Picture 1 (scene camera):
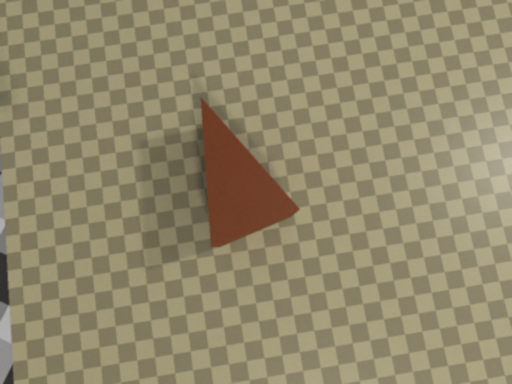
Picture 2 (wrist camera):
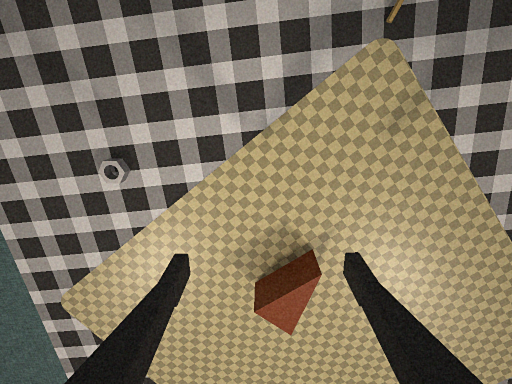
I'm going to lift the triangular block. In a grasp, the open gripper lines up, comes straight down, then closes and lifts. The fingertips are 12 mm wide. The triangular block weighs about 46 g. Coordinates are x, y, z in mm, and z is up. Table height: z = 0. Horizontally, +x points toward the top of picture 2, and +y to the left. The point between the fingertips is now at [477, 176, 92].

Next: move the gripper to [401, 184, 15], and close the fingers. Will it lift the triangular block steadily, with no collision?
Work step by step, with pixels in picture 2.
Open fingertips: [208, 287] and [301, 287]
Their height above the table: 15 mm
Way in: a finger hits the triangular block at [306, 300].
Answer: No.

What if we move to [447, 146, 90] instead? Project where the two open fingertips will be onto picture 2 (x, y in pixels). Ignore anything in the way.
[243, 306] and [387, 306]

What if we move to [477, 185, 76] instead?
[181, 249] and [320, 248]
